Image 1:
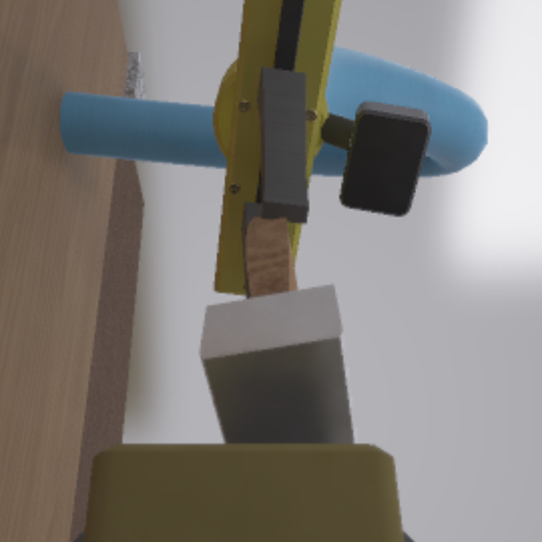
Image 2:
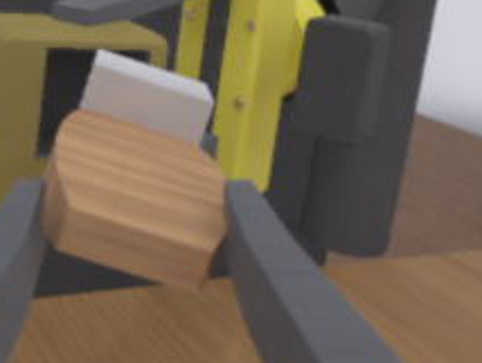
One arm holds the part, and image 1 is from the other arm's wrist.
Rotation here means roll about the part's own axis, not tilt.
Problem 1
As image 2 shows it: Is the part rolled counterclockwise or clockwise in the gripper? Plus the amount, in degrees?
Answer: 18 deg clockwise

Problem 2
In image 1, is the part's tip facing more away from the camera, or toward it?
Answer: Toward
